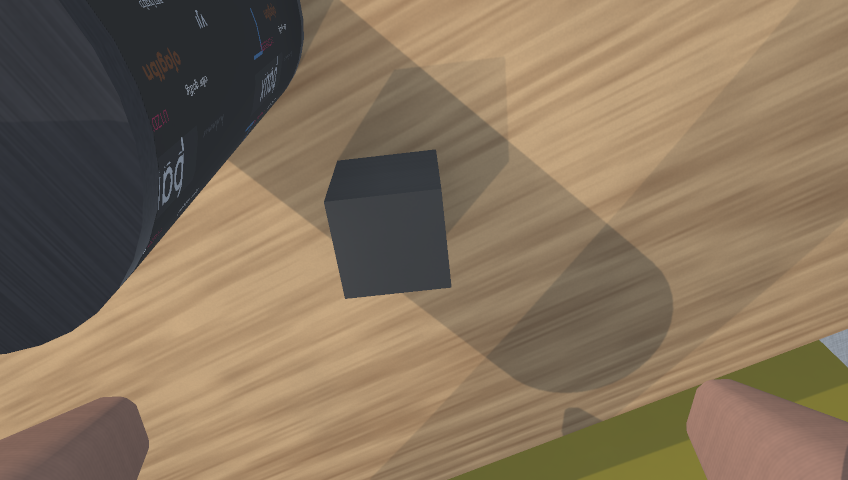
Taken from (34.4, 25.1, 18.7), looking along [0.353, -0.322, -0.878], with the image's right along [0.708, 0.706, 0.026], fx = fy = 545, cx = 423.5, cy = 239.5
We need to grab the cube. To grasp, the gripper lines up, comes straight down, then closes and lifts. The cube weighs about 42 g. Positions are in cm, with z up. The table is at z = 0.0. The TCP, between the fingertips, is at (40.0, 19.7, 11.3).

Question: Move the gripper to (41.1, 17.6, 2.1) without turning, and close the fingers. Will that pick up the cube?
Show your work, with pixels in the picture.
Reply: Open fingertips: (250, 270) and (540, 262)
Their height above the table: 2.1 cm
Way in: clear.
The fingers overlap it by 1.5 cm from their tips.
Width at the pads: 3.5 cm
Once gripped, the pads press on it head-on.
Weight: about 42 g
Center of mass: (392, 221), 1.6 cm horizontally from the middle of where it's gripped
The pads can hold that.
Answer: Yes.
